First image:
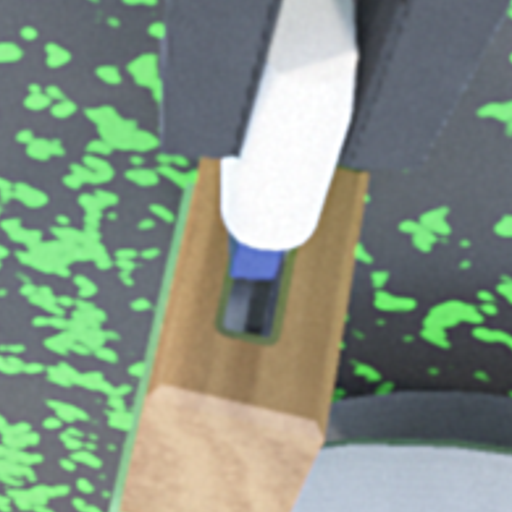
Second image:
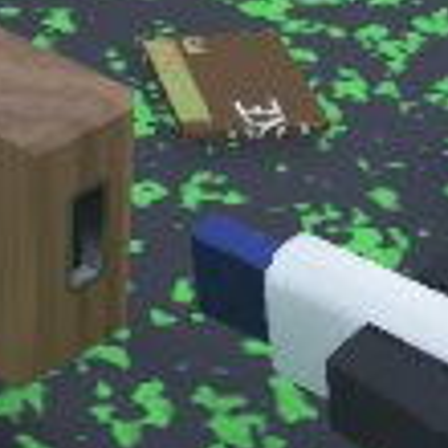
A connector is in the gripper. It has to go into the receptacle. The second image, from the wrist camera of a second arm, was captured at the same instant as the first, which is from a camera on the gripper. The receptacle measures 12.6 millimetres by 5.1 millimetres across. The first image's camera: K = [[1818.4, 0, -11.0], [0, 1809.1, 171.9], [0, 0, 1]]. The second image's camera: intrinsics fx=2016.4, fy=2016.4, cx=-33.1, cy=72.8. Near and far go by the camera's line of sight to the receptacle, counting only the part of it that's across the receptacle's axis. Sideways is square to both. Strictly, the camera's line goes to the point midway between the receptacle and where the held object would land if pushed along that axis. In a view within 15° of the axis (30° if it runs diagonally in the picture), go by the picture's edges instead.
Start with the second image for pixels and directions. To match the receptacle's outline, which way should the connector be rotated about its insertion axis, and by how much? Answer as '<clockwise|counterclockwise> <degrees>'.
clockwise 11.4
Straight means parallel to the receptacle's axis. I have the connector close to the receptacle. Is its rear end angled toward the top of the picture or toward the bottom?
Top
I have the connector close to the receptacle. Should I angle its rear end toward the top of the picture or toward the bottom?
Bottom
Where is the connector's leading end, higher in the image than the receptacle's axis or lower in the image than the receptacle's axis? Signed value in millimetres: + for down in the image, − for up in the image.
-4
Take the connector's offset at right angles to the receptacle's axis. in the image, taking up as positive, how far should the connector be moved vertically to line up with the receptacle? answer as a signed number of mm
-4 mm
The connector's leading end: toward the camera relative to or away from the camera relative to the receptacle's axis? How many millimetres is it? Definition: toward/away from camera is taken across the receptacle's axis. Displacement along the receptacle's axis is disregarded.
0 mm
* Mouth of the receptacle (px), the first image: (256, 283)
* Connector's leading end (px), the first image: (250, 226)
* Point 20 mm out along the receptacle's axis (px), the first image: (287, 188)
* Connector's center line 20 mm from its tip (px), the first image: (278, 119)
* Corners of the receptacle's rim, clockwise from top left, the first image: (243, 229), (289, 240), (270, 339), (223, 327)
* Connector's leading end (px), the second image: (205, 261)
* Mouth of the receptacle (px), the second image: (87, 235)
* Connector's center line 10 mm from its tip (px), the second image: (275, 296)
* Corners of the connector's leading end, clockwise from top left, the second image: (187, 232), (213, 211), (222, 289), (197, 311)
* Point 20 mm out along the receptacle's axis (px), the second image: (217, 306)
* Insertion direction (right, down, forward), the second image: [-0.69, -0.34, 0.64]
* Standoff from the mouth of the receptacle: 16 mm
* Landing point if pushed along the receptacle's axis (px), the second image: (103, 207)
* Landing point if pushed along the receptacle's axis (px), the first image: (228, 299)
